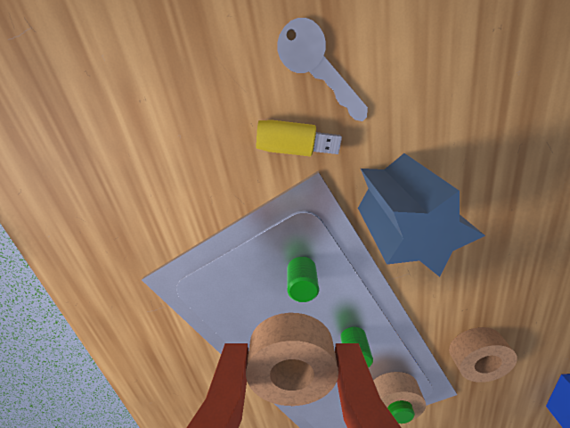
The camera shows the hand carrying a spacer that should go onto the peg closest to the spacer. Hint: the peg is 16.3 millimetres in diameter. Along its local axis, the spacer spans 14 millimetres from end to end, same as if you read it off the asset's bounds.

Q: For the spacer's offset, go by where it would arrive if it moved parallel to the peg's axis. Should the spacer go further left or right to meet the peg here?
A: right
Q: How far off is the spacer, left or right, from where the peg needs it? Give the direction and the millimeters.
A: 6.5 mm left
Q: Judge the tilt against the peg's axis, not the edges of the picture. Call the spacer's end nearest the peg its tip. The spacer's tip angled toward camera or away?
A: away
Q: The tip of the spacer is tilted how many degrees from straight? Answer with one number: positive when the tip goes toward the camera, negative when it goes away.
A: -3°
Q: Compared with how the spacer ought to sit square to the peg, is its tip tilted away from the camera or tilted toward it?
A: Away from the camera
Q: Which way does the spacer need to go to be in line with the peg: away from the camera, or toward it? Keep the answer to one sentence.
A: It needs to go toward the camera.
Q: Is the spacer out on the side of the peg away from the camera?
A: Yes
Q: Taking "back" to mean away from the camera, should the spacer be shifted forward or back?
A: forward
